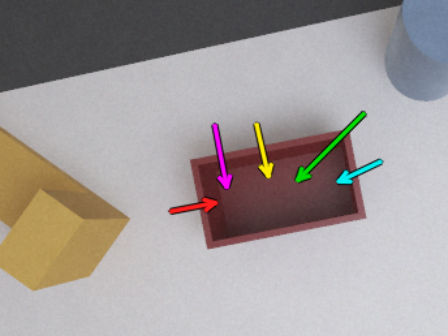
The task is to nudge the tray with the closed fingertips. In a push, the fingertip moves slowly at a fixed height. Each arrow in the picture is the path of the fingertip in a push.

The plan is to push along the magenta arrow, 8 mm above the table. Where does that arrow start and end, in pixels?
From [214, 125] to [226, 187]

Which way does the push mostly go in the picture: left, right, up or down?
down

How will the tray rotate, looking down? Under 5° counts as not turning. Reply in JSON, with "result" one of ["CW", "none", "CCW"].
{"result": "CCW"}
